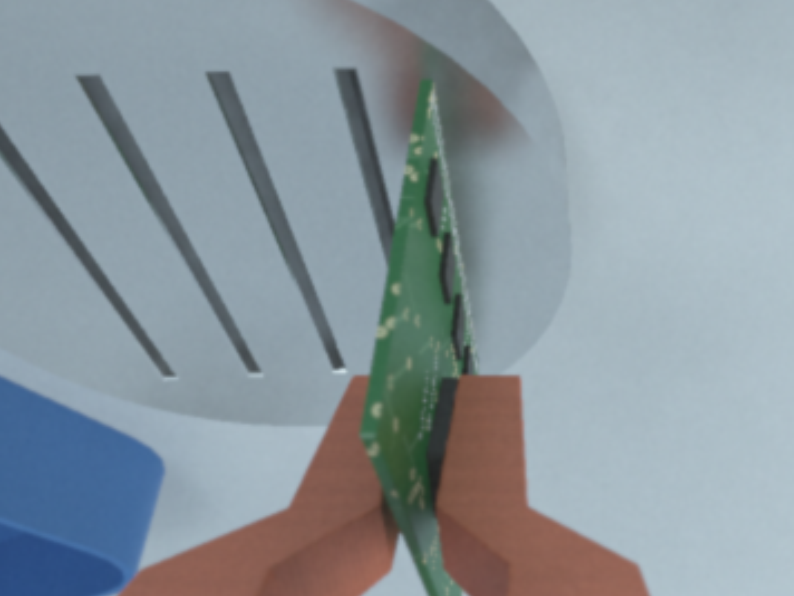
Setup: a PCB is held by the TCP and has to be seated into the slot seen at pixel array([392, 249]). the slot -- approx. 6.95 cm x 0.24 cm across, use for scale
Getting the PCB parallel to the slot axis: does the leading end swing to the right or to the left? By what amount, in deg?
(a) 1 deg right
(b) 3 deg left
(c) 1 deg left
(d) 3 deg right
b
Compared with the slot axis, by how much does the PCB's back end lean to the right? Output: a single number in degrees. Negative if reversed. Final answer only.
-3
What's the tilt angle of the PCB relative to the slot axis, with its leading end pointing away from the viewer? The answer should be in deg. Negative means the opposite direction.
-1
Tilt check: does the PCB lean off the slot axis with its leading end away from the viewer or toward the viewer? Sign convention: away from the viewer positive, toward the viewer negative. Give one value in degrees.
-1
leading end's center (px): (456, 252)
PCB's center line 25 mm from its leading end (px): (442, 380)
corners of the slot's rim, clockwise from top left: (337, 74), (355, 74), (428, 365), (416, 366)
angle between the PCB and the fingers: 19 deg
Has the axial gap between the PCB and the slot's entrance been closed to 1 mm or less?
yes
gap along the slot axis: 0.2 mm
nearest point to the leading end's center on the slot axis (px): (392, 250)
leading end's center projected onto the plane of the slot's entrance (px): (456, 251)
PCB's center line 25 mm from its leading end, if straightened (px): (450, 379)
